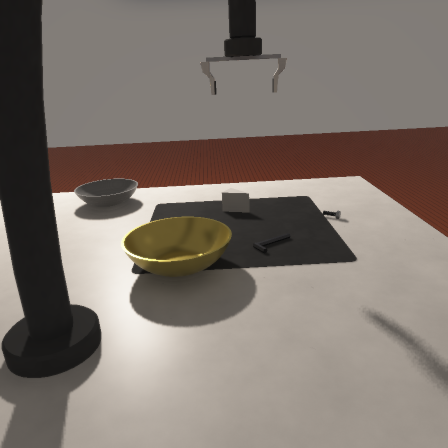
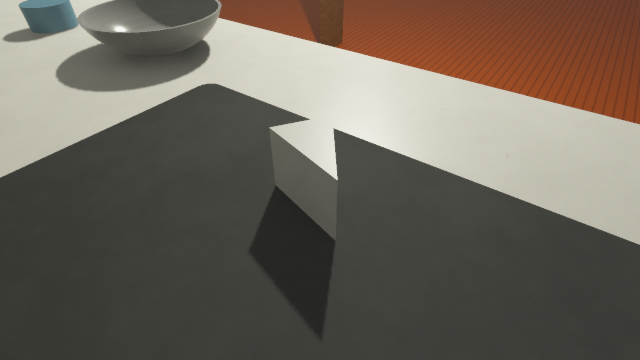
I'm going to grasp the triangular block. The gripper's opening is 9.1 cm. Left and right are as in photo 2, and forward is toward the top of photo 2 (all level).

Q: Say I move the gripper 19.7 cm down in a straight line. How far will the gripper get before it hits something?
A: All the way
